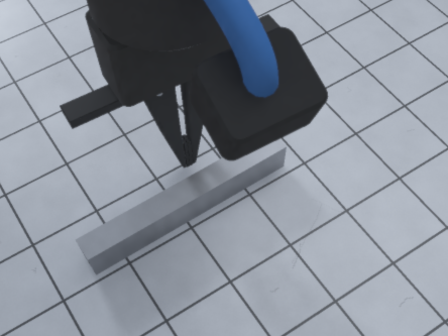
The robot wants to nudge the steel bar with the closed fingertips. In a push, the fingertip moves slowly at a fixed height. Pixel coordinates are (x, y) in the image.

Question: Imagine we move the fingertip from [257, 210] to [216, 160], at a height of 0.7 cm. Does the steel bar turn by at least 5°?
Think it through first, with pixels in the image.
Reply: In the image, it goes mostly up.
The center of mass is at [186, 200].
The push's line passes right of the center of mass.
Pushing up, right of the center of mass, turns it counterclockwise.
Answer: Yes
